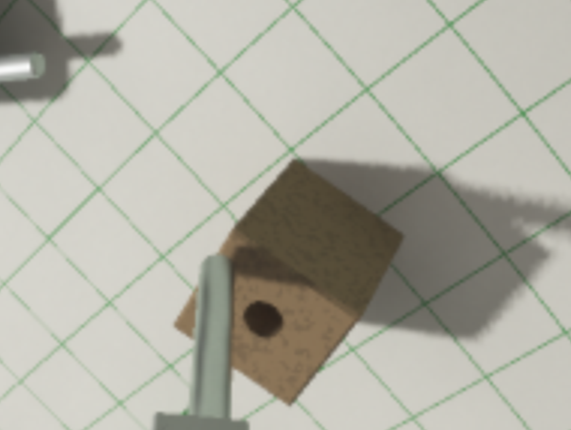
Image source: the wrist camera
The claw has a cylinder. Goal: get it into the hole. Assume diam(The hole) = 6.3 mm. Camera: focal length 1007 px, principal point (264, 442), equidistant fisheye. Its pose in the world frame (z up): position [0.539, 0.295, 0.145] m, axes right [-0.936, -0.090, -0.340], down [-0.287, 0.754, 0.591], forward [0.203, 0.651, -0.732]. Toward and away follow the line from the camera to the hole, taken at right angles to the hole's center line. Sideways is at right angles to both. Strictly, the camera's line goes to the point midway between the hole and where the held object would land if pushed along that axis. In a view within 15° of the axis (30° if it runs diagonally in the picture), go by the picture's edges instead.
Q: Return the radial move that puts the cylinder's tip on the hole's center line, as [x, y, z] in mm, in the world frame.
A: [-6.6, 8.4, 0.0]
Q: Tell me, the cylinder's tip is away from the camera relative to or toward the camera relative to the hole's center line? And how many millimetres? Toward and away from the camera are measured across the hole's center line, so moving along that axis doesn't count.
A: 5 mm toward
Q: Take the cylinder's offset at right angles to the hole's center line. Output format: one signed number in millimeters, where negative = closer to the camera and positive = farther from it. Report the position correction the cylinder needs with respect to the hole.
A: 5
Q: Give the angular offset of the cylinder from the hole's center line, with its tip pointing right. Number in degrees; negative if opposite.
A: -19.0
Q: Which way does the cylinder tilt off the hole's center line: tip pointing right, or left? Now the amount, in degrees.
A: 19.0° left
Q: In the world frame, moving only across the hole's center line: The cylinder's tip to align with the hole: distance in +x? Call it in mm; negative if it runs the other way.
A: -7
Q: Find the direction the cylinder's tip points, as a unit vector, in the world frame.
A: [0.35, -0.03, -0.94]
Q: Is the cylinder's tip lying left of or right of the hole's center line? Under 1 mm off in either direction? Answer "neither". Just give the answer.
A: Left
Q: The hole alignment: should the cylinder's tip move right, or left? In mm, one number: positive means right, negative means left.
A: 10
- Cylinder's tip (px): (217, 269)
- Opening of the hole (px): (263, 319)
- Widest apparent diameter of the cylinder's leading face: 36 px
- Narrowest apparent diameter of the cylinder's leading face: 30 px
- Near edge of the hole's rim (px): (274, 306)
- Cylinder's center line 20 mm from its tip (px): (212, 355)
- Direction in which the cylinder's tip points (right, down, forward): [-0.01, -0.67, 0.74]
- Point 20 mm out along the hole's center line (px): (211, 395)
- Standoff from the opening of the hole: 3 mm
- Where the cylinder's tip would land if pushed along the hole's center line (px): (225, 259)
